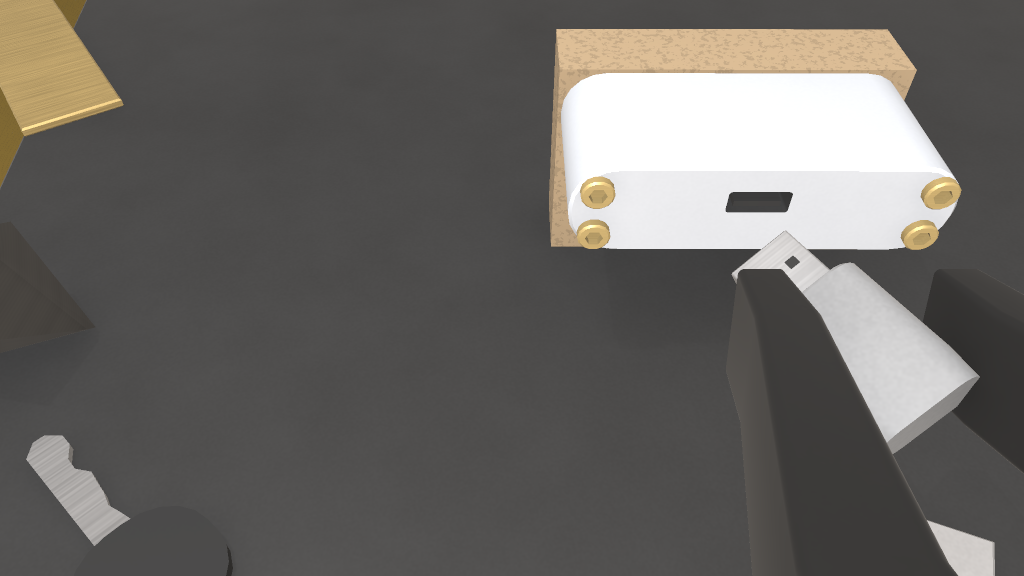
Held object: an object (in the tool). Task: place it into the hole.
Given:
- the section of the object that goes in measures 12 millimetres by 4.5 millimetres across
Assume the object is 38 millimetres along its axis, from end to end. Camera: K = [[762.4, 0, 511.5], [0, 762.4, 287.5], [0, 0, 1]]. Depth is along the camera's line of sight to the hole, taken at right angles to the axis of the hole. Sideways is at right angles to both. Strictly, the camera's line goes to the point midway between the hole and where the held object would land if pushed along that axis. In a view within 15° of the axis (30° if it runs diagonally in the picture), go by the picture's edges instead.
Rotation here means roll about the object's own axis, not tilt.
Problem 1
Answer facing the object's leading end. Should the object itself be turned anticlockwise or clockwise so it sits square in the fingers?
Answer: Anticlockwise
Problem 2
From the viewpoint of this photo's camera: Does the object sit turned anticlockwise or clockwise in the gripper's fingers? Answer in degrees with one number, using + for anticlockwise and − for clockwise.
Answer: +30
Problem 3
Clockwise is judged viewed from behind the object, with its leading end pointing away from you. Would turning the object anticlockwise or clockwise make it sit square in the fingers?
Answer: Clockwise
